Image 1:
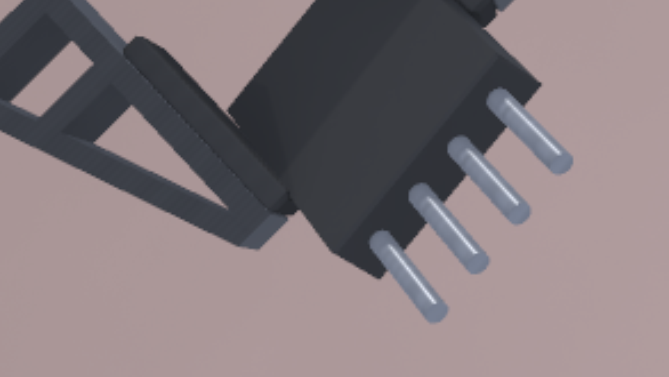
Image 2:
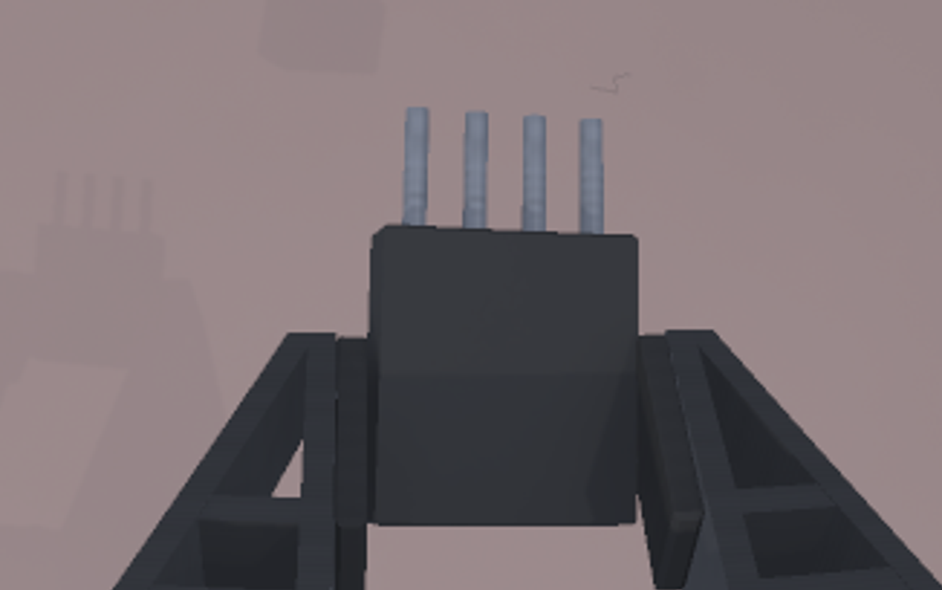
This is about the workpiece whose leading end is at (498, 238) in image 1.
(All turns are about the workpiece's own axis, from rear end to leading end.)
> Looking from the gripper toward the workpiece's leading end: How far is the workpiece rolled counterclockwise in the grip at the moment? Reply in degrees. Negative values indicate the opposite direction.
-9
